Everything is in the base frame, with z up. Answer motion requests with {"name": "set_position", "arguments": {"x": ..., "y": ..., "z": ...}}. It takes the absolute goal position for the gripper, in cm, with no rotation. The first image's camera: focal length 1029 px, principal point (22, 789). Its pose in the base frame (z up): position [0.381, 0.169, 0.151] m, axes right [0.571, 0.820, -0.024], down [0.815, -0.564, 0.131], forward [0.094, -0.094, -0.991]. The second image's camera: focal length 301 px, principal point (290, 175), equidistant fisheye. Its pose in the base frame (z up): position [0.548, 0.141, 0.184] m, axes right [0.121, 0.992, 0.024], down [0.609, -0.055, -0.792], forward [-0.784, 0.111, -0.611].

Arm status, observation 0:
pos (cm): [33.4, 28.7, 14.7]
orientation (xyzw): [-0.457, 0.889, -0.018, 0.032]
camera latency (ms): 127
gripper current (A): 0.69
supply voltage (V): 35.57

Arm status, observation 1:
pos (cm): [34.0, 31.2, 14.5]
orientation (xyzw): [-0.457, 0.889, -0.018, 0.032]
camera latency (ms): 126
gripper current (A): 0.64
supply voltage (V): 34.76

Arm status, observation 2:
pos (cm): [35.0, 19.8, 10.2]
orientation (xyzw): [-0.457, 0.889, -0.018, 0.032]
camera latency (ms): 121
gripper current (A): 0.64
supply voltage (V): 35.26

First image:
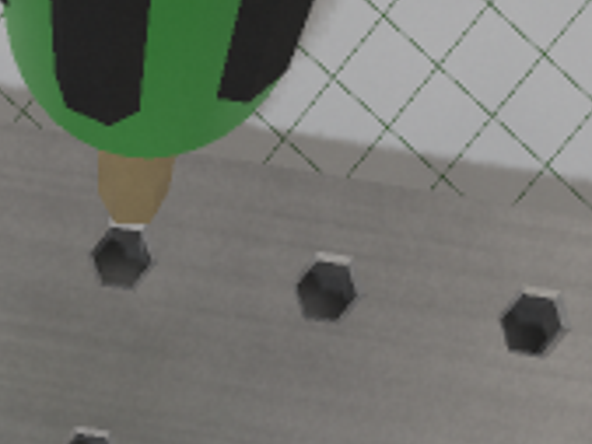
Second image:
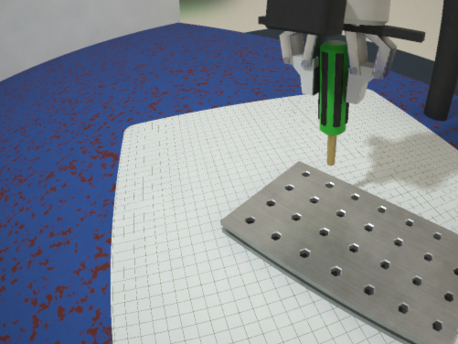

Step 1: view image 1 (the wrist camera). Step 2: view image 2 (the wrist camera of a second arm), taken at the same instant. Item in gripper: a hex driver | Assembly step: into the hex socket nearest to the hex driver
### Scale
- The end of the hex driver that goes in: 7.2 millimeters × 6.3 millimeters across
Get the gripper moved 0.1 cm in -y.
{"name": "set_position", "arguments": {"x": 35.0, "y": 19.7, "z": 10.2}}
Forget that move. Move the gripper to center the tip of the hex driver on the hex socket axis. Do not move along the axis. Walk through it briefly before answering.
Now at [35.0, 19.8, 10.2]
Move by [-0.2, 0.2, 0.0]
x: 35.0 - 0.2 = 34.8
y: 19.8 + 0.2 = 20.0
z: 10.2 + 0.0 = 10.2
=> {"name": "set_position", "arguments": {"x": 34.8, "y": 20.0, "z": 10.2}}
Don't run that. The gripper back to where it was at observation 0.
{"name": "set_position", "arguments": {"x": 33.4, "y": 28.7, "z": 14.7}}
